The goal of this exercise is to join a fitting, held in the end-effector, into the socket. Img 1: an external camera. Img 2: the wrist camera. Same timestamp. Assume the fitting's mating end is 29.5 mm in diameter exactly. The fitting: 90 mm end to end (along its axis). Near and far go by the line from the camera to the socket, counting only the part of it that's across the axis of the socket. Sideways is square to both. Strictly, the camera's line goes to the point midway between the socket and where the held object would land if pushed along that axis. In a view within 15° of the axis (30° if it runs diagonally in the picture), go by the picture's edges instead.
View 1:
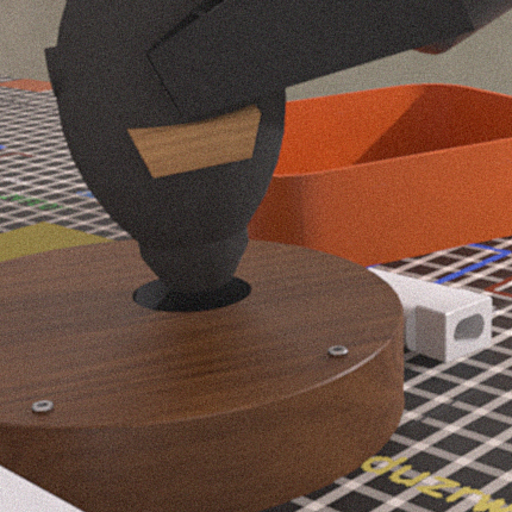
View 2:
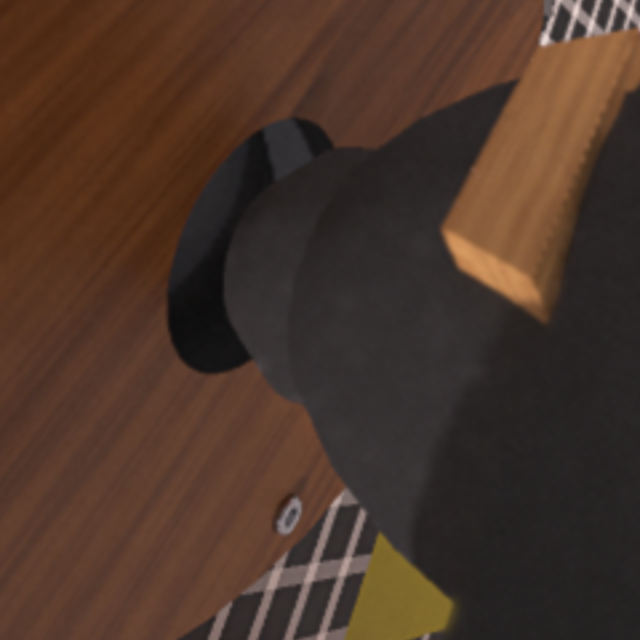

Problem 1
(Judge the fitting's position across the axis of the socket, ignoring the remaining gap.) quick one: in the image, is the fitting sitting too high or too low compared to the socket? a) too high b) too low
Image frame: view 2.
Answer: b

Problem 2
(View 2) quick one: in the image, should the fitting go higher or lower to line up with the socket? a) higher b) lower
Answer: a

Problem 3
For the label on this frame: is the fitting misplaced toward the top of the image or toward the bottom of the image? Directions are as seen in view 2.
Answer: Bottom

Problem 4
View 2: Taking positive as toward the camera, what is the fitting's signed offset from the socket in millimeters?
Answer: +2.0 mm

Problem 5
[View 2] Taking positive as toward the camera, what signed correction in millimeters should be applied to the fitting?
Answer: -2.0 mm

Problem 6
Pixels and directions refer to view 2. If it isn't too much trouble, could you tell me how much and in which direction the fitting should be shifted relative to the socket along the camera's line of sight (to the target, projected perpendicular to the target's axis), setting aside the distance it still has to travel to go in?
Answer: 2.0 mm away from the camera

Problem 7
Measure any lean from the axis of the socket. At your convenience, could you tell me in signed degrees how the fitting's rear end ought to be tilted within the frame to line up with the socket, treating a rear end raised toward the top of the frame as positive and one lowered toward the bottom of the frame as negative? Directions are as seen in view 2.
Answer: -9°
